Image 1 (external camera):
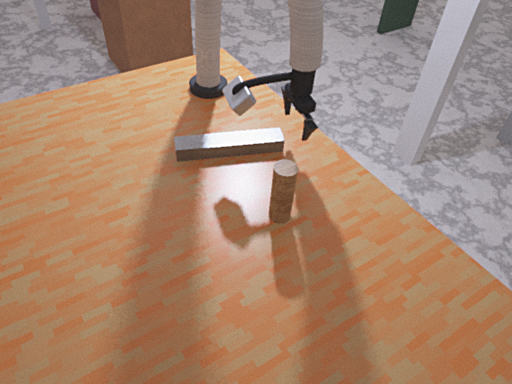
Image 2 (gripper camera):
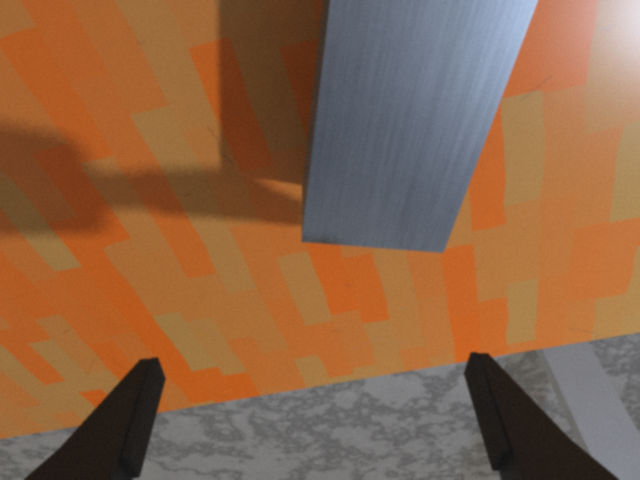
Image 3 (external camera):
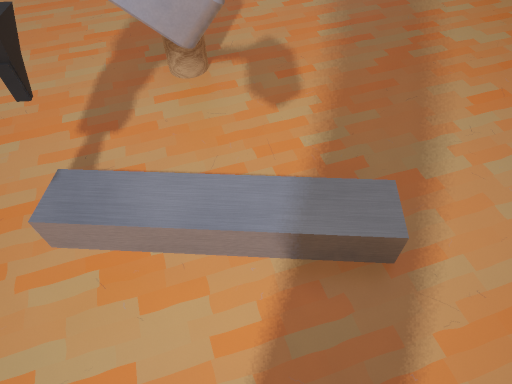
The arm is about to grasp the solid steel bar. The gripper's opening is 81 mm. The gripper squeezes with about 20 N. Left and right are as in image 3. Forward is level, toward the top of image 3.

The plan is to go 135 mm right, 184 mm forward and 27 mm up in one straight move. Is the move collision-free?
No.
